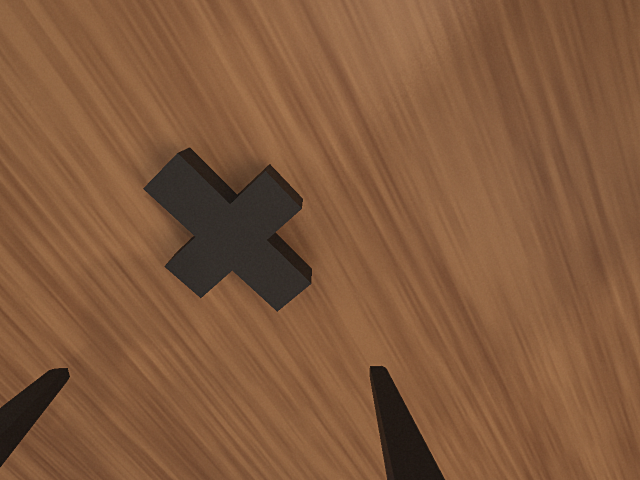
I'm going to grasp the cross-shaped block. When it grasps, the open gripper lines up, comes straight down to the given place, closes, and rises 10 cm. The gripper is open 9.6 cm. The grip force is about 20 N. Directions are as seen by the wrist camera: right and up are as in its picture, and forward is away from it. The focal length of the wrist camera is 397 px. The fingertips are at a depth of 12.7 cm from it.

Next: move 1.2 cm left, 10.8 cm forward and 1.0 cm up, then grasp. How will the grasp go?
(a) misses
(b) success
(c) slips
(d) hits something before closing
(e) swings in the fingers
c

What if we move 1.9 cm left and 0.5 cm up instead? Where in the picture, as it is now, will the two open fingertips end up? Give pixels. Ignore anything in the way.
(7, 356) and (309, 354)

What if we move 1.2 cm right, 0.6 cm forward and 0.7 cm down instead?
(116, 387) and (402, 385)

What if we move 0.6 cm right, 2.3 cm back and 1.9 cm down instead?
(33, 474) and (401, 471)

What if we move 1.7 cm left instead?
(15, 372) and (316, 370)

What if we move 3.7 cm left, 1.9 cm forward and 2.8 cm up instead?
(0, 279) and (262, 278)

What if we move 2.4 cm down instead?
(68, 449) and (369, 446)

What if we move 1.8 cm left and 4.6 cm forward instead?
(95, 337) and (316, 335)
